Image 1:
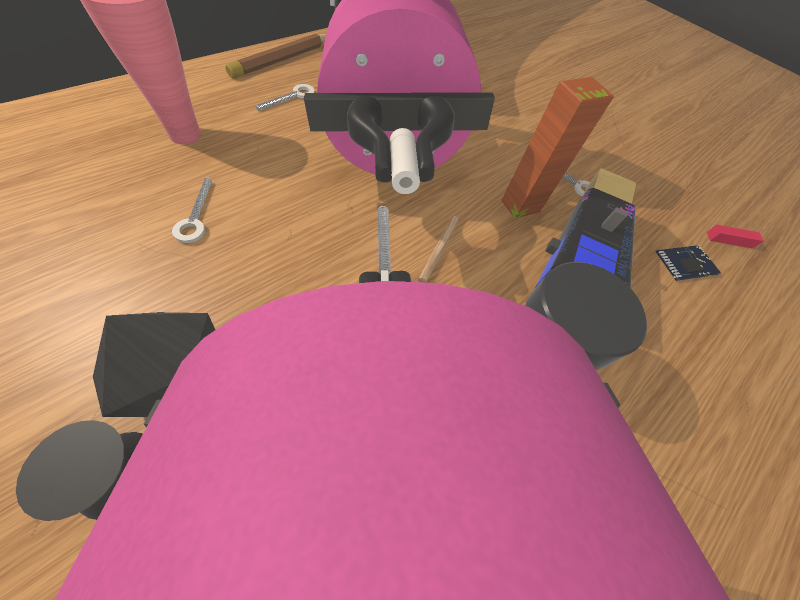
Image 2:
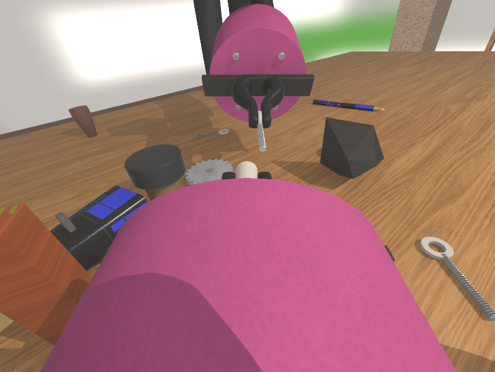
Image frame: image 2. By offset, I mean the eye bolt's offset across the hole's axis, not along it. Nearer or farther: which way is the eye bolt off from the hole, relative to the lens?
Nearer
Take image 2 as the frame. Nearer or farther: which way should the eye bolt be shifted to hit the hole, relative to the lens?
Farther
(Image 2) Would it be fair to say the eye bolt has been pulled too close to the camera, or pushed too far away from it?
pulled
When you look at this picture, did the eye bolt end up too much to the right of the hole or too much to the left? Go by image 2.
right
